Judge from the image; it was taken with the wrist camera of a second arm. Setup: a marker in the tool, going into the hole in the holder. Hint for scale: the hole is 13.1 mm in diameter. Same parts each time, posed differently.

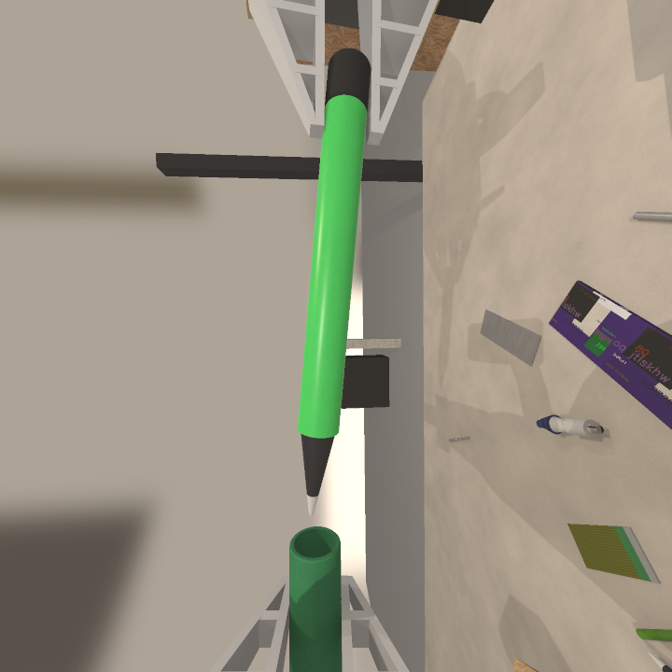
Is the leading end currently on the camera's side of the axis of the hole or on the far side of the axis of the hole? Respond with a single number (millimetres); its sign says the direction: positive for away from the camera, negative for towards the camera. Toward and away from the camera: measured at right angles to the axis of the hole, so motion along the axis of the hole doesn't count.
-1.5
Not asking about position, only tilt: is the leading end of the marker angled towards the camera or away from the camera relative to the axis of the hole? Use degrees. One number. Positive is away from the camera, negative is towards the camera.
6.3
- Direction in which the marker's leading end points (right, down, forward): [-0.09, 1.00, 0.03]

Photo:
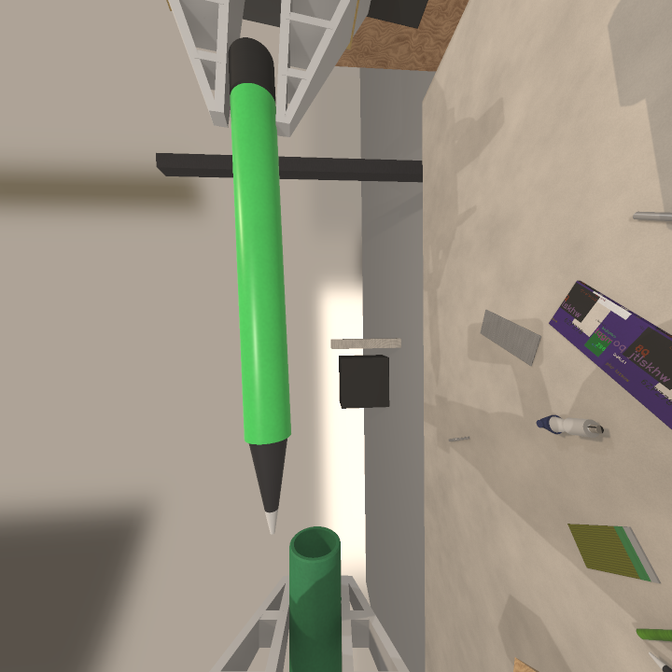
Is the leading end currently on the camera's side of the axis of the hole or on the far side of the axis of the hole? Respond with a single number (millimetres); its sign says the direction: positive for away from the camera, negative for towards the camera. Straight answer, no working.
-8.6
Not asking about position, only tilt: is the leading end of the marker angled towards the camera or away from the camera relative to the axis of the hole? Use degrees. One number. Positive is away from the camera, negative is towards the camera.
2.2
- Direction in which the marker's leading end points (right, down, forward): [0.05, 1.00, -0.03]

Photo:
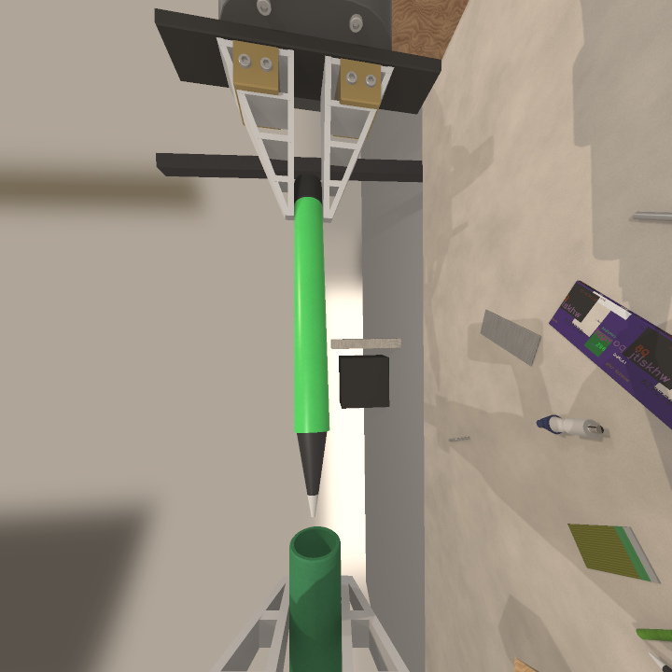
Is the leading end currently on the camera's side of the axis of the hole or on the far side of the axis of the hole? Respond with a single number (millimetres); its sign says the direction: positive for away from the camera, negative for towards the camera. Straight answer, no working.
3.9
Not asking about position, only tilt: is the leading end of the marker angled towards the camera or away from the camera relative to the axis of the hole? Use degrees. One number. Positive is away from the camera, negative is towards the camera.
-11.1
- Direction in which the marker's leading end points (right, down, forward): [0.04, 0.96, -0.26]
